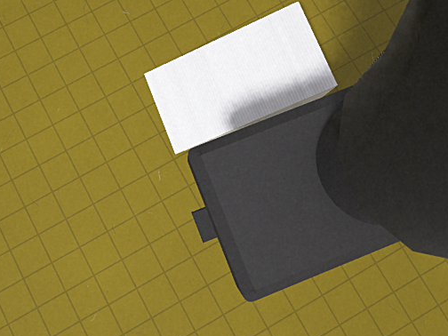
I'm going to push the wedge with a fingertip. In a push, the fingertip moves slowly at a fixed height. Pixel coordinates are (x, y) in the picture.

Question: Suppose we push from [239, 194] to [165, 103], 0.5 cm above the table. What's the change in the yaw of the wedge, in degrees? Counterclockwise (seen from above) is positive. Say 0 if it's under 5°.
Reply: -30
